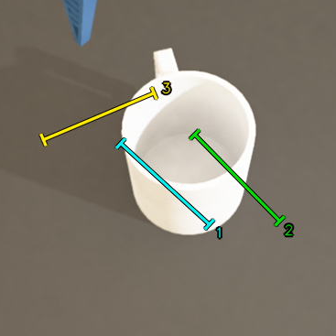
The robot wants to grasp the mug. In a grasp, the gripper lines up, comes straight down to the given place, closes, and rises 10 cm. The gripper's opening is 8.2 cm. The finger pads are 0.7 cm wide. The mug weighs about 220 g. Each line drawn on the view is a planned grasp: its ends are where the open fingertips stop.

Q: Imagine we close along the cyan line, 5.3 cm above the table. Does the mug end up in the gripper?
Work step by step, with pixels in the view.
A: Open fingertips: (120, 143) and (209, 224)
Way in: clear.
The fingers overlap it by 3.4 cm from their tips.
They meet a corner or a slope.
That's too steep for friction to hold.
Answer: No.
